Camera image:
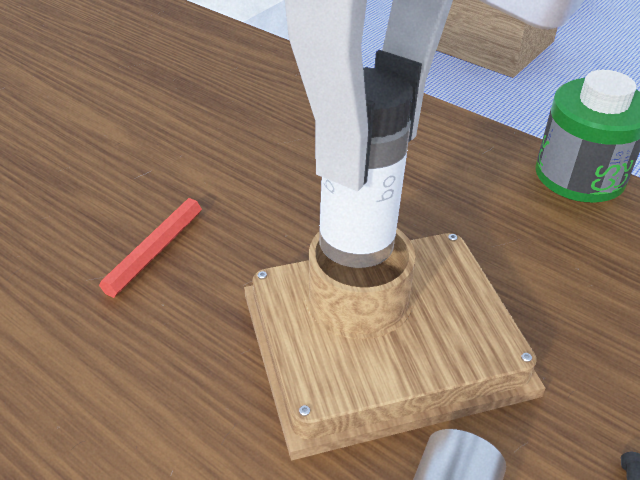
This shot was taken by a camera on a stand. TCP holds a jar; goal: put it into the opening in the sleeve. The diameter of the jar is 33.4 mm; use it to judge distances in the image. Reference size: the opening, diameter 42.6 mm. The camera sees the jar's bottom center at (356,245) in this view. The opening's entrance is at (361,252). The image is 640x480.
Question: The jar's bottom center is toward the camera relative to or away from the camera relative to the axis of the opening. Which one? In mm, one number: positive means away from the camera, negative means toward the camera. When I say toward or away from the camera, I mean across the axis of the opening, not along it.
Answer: -1.5
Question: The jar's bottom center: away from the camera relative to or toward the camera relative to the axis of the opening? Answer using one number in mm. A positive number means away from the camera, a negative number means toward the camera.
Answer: -1.5
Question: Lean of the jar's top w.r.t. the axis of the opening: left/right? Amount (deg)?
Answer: right, 1 degree
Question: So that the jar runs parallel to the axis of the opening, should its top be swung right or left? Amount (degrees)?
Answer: left, 1 degree
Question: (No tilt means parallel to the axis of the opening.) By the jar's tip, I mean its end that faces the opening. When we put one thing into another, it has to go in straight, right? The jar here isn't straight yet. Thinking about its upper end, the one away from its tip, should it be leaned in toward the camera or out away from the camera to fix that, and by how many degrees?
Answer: In toward the camera, 2 degrees.
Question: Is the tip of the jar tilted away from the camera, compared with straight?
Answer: No
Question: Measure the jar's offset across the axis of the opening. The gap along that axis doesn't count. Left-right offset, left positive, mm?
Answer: 2.8 mm
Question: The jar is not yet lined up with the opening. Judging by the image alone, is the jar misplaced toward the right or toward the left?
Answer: Toward the left
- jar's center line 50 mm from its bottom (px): (364,152)
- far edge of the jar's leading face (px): (357,224)
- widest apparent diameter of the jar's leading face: 66 px
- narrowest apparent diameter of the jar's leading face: 43 px
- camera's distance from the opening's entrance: 32.3 cm
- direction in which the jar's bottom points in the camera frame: [-0.03, 0.75, 0.66]
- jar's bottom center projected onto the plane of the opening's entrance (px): (355,254)
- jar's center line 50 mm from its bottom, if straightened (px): (361,154)
